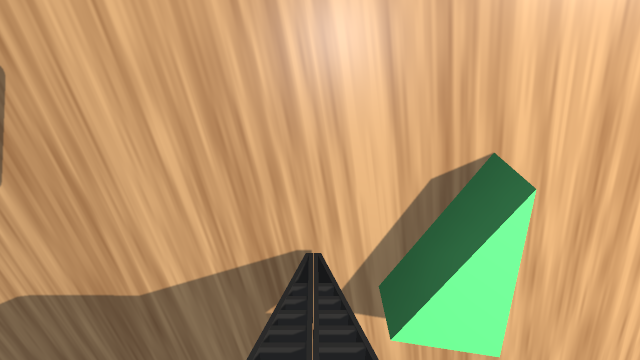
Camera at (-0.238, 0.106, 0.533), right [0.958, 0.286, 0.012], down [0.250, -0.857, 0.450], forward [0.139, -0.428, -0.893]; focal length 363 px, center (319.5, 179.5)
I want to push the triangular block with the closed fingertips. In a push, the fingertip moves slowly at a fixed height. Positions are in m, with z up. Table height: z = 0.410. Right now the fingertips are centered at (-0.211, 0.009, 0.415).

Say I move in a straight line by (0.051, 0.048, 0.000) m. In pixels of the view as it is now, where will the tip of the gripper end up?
(477, 200)

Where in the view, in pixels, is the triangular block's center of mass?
(457, 276)

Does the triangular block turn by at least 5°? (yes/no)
yes
